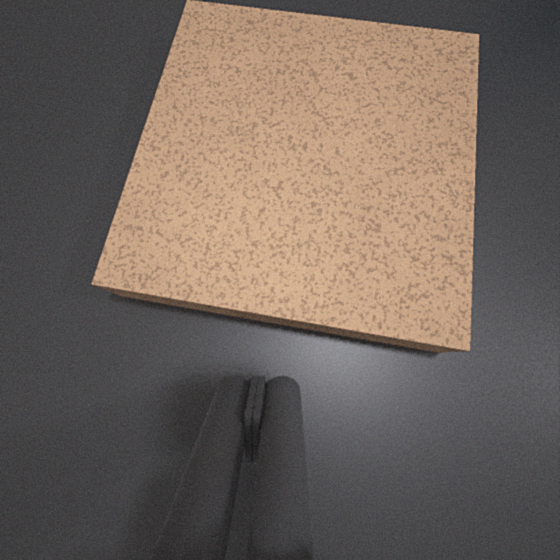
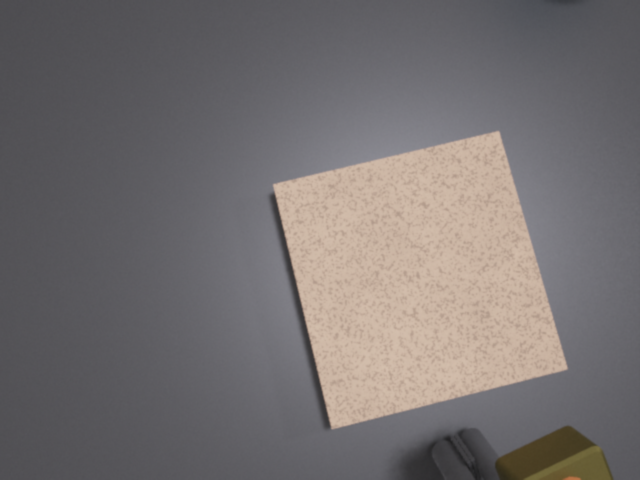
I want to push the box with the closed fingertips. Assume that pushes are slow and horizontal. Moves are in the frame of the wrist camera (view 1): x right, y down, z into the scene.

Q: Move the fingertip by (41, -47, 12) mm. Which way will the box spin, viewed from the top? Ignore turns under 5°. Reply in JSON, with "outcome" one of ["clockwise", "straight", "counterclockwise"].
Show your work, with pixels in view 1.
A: The push goes from (259, 395) to (356, 274).
In view 1, it goes mostly up.
The center of mass is at (303, 162).
The push's line passes right of the center of mass.
Pushing up, right of the center of mass, turns it counterclockwise.
Answer: {"outcome": "counterclockwise"}

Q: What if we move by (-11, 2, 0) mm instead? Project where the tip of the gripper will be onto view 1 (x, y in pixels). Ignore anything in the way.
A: (230, 400)
